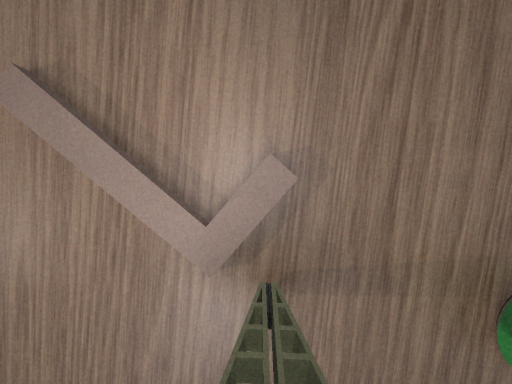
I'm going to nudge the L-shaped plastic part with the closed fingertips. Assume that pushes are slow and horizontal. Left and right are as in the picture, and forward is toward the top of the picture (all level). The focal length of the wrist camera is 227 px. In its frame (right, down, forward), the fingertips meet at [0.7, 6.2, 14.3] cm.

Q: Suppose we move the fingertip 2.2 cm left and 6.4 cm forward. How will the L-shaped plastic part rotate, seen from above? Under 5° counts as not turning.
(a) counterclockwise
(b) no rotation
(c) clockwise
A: a
